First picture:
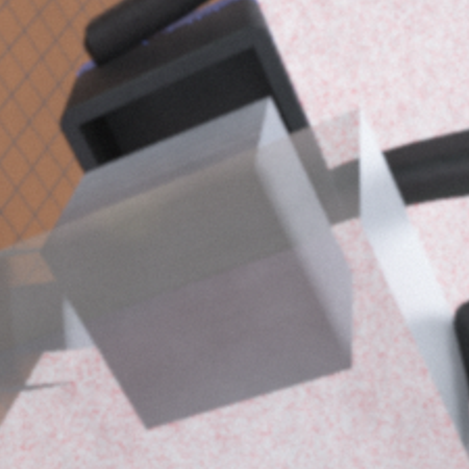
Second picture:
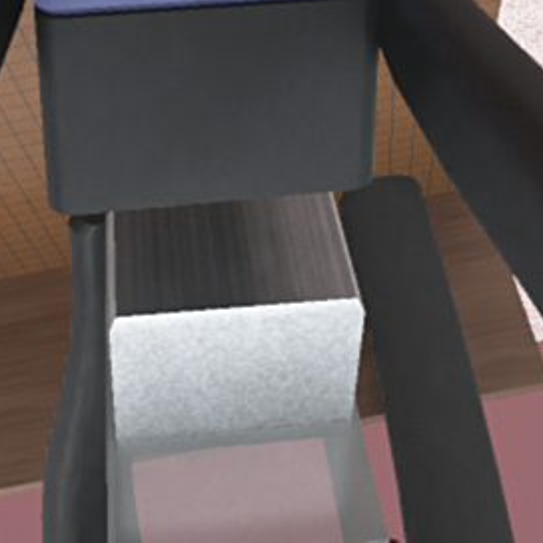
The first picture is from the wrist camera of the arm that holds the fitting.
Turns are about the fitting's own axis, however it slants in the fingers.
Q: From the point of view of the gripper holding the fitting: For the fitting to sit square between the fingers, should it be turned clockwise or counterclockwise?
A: clockwise
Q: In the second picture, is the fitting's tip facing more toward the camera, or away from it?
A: toward
